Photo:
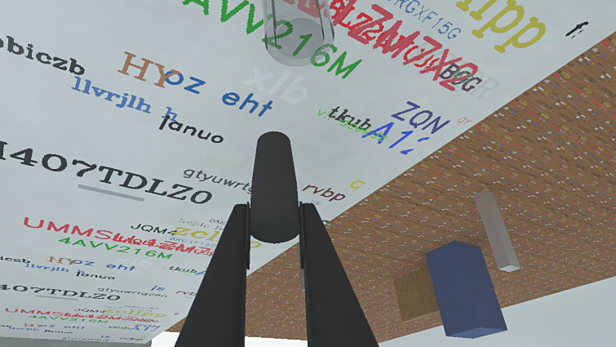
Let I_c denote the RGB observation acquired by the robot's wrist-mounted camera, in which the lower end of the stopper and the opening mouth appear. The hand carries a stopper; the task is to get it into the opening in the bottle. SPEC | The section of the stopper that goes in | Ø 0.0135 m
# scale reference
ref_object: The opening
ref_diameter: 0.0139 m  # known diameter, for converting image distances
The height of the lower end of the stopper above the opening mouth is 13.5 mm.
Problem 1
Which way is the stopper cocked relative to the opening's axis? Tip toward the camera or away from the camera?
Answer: away

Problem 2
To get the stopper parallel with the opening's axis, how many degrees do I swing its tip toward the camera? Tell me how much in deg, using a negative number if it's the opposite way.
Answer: 8

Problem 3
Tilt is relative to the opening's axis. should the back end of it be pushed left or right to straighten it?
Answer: right

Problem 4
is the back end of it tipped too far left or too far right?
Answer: left

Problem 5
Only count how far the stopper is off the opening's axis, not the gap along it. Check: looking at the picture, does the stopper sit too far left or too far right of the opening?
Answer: Too far left

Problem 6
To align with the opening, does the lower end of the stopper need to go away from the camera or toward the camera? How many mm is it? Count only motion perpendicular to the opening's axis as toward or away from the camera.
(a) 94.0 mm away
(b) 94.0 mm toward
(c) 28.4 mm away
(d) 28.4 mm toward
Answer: d

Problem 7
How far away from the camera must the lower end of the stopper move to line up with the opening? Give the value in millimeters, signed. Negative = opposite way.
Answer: -28.4

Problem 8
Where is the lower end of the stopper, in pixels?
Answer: (273, 143)

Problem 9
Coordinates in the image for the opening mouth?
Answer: (299, 39)

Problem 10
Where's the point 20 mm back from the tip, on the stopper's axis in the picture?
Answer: (274, 191)

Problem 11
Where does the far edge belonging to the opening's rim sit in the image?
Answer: (300, 59)

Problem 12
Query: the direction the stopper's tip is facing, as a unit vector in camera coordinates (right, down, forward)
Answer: [-0.02, -0.79, 0.61]

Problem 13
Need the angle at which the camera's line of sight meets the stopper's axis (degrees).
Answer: 45

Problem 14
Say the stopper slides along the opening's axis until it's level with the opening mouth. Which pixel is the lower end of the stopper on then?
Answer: (271, 111)

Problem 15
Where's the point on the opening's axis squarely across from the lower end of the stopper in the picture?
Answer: (304, 74)

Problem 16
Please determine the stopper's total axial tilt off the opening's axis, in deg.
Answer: 8
